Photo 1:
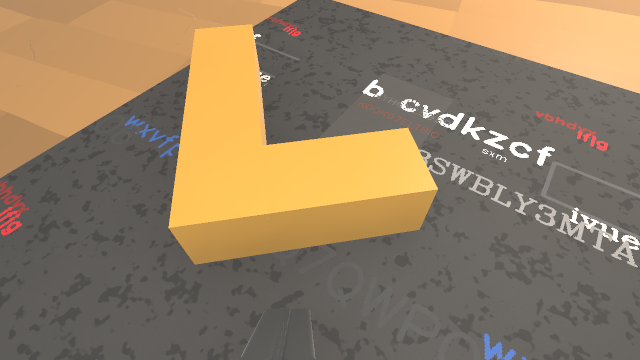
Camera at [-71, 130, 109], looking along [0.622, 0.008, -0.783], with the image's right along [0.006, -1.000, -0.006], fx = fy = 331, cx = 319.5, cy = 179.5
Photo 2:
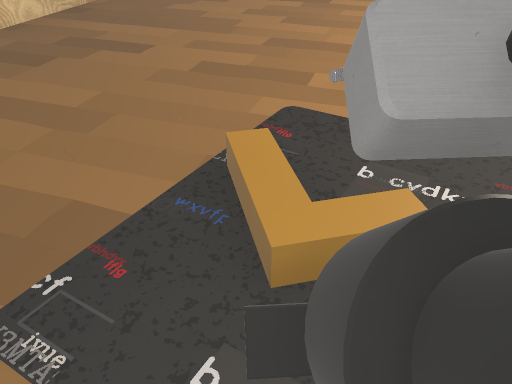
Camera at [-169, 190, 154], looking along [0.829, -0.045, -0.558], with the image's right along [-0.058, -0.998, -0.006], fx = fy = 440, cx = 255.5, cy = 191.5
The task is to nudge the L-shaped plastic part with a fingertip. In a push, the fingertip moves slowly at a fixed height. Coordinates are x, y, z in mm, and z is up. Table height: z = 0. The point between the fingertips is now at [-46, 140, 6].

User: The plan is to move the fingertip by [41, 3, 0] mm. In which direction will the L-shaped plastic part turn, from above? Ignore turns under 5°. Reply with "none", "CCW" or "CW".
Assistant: none
